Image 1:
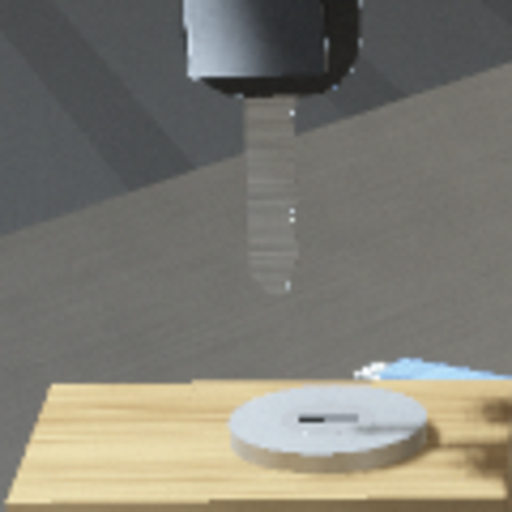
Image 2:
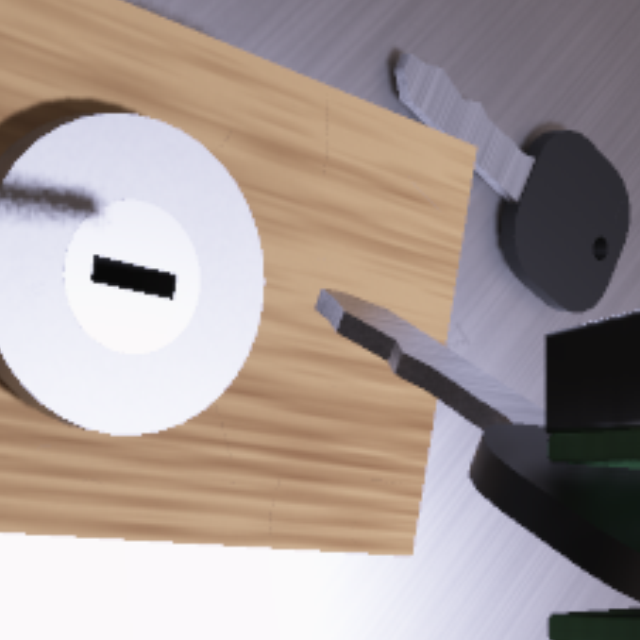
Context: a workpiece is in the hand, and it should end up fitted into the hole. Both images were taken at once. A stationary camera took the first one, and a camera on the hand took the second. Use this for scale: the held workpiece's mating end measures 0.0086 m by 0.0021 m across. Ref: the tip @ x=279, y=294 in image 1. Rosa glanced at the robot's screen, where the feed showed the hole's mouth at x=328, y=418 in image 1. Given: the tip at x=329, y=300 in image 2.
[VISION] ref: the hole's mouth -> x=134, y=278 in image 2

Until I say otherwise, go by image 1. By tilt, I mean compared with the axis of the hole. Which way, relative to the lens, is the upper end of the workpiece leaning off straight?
Away from the lens
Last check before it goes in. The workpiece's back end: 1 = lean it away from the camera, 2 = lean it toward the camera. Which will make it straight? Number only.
2
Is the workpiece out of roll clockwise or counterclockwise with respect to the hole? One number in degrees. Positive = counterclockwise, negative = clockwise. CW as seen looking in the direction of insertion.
3
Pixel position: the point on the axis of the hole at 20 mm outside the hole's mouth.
x=322, y=295
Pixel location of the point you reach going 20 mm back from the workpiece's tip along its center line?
x=275, y=162
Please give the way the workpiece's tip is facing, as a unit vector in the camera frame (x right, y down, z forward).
[0.02, 1.00, 0.07]
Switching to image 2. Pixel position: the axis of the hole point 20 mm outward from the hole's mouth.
x=268, y=291
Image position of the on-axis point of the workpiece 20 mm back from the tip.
x=468, y=392
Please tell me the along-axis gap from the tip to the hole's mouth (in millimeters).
20.5 mm
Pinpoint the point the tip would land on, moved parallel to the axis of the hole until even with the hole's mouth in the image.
x=192, y=286
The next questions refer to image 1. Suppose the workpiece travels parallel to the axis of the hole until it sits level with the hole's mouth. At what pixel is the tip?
x=285, y=420
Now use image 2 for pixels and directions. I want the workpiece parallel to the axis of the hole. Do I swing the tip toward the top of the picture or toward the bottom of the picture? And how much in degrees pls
Down, 19°
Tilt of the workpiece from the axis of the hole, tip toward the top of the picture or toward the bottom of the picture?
Up
